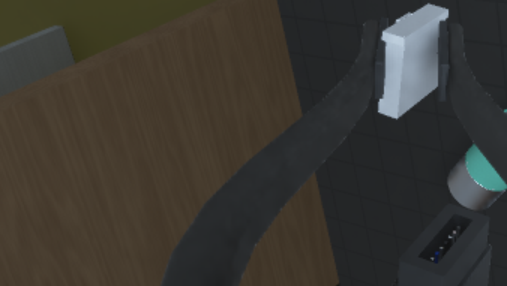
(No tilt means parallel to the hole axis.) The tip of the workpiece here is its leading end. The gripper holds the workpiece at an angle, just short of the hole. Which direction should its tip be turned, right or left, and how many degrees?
Right, 2 degrees
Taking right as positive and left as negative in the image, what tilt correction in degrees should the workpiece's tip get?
2°
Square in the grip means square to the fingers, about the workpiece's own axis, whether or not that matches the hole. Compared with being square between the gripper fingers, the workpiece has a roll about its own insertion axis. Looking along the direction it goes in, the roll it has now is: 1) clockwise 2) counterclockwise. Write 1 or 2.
1
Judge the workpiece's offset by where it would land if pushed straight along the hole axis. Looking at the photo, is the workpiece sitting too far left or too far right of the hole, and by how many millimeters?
Too far left, 11.6 mm
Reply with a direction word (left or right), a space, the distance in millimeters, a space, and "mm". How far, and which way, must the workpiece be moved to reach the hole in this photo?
right 11.6 mm
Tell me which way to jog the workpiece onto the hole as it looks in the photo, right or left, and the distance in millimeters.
Right, 11.6 millimeters
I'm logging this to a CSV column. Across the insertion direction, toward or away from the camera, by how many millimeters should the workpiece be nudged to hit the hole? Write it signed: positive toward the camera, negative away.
5.6
